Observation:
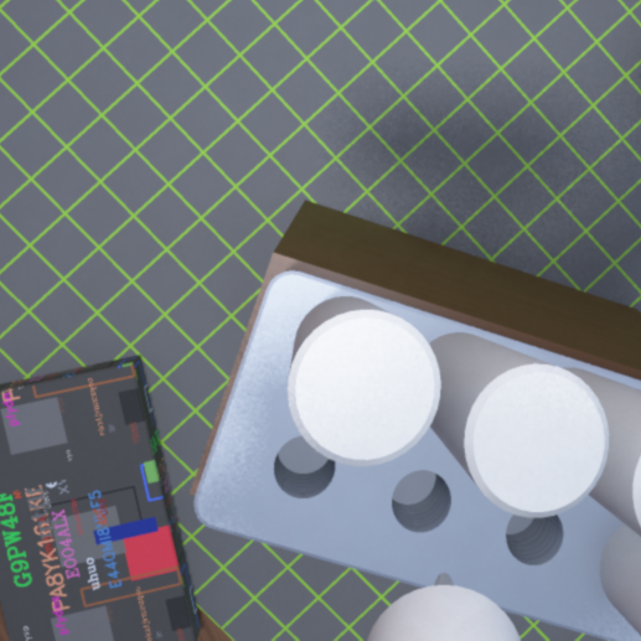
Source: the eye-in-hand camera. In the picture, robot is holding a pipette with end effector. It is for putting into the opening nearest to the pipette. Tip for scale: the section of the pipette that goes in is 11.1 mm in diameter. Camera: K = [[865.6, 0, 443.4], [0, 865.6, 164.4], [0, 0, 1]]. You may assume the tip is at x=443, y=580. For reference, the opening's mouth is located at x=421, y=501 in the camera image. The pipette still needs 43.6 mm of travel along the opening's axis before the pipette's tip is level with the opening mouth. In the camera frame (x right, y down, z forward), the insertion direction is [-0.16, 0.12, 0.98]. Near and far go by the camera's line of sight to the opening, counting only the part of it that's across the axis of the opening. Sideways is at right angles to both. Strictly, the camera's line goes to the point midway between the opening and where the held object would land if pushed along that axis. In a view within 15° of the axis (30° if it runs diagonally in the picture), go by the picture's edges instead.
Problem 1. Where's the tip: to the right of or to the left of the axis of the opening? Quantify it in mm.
Left, 2.3 mm
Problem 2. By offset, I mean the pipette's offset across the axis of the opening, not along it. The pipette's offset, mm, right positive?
-2.3 mm
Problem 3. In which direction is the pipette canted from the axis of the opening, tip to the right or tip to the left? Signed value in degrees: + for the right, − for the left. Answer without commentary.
11.1
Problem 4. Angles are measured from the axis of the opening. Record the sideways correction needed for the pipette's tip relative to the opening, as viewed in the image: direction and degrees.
Left, 11.1°
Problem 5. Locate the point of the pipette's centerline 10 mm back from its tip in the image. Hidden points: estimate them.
x=443, y=615
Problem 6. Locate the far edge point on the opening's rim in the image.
x=434, y=528
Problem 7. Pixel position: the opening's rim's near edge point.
x=408, y=473
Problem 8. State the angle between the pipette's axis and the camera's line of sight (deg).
25.6°
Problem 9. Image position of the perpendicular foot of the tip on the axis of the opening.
x=460, y=579
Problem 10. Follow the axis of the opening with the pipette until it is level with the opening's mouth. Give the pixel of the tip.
x=408, y=502
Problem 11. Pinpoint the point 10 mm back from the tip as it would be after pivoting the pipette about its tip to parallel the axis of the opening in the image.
x=455, y=606
